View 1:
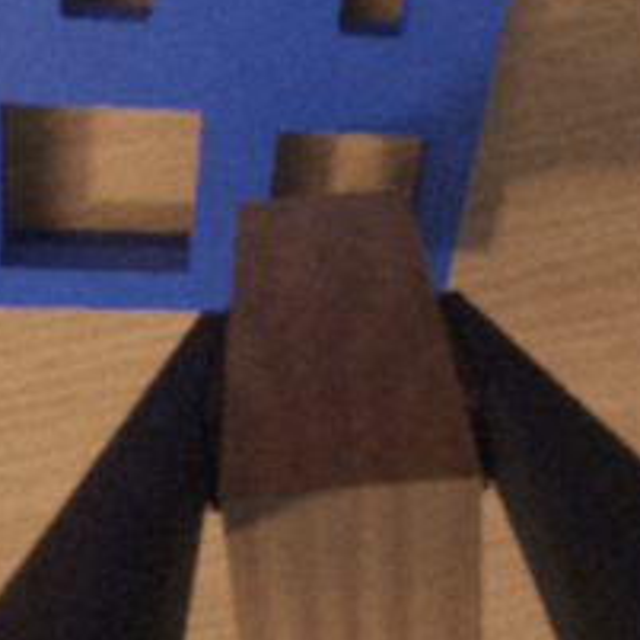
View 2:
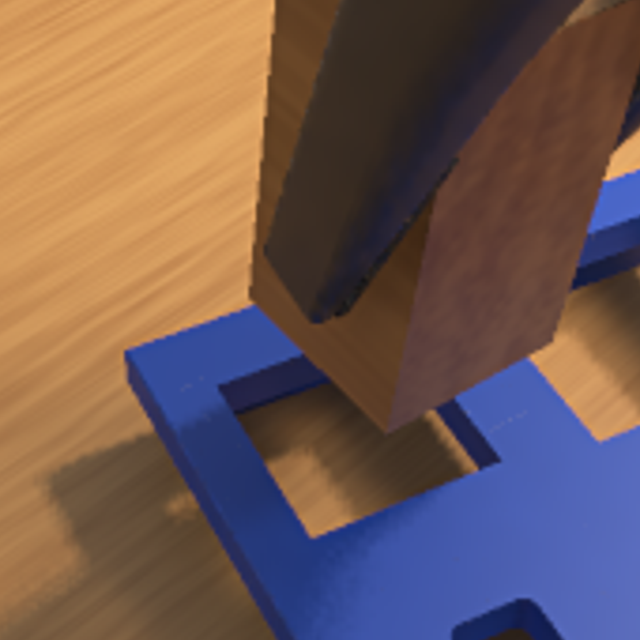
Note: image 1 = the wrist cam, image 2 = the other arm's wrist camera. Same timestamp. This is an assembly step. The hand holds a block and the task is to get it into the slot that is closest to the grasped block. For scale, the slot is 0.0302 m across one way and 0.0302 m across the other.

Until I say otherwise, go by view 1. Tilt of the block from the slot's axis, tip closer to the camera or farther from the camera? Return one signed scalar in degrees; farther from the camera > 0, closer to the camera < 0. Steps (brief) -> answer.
If it were straight, the block would be seen about 40° from end-on
It's seen about 39° from end-on
Its rear end leans 40 - 39 = 1° closer to the camera, so its tip points farther from the camera
=> +1
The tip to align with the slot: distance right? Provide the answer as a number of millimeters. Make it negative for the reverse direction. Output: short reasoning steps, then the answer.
Tip at [326, 264], slot at [345, 201]
Gap along the axis ≈ 17.6 mm
Pushed straight in, it lands at [314, 204]
Its miss has a component of 30.2 px left
Scale that way ≈ 5.13 px/mm
Offset = 30.2 / 5.13 = 5.9 mm
=> +5.9
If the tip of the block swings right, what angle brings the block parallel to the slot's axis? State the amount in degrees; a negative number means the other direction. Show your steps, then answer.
Tip at [326, 264]
50 mm back along its center line: [352, 534]
If it were straight, that would be at [377, 537]
The difference has a component of 23.7 px left
At about 8.17 px/mm, that's 23.7 / 8.17 = 2.9 mm
Its rear end leans asin(2.9 / 50) = 3° that way, so its tip points right
=> -3
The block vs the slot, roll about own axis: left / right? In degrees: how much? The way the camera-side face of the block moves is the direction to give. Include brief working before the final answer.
Across its tip, its midline runs from [243, 271] to [409, 258]
Matched to the slot, that would run from [243, 259] to [408, 270]
So it's rolled about 10° left
=> Left, 10°
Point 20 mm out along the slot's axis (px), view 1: [362, 271]
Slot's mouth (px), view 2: [356, 422]
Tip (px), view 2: [399, 321]
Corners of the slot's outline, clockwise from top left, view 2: [215, 385], [395, 320], [502, 461], [311, 538]
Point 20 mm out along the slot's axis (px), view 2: [365, 327]
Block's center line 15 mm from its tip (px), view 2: [415, 239]
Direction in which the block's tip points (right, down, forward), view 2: [-0.05, 0.66, 0.75]
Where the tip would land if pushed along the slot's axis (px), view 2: [389, 404]
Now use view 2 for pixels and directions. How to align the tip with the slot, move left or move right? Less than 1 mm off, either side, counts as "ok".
Left
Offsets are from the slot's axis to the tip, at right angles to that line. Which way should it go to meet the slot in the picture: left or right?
Left
